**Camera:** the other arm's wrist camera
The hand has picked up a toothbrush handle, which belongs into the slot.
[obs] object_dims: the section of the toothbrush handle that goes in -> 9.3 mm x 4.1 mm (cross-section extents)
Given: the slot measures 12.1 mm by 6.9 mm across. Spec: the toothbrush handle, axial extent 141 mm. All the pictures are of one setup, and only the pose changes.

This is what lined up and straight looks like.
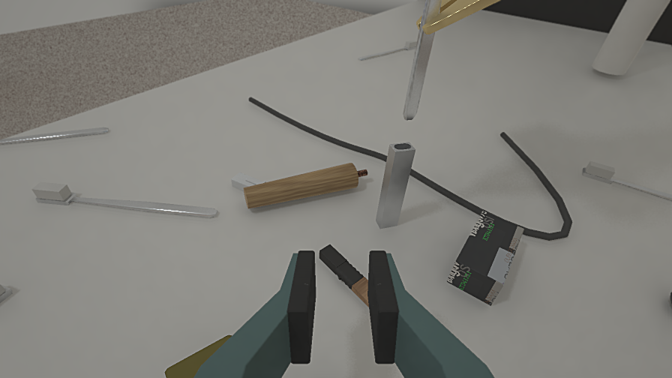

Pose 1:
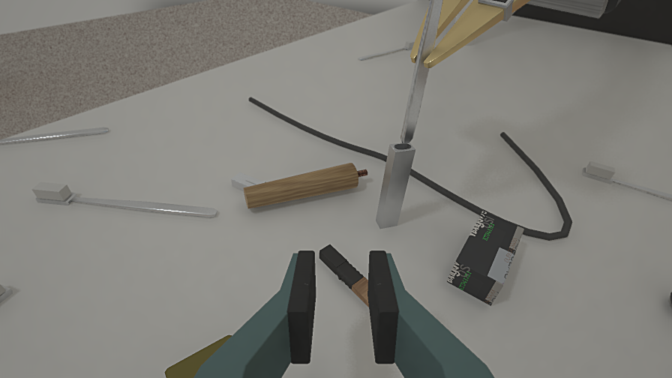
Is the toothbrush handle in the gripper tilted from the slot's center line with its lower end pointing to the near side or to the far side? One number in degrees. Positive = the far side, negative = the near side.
0
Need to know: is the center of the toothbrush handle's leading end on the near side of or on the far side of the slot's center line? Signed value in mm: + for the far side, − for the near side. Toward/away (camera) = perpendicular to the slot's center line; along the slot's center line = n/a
0.5
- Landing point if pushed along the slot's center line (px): [404, 146]
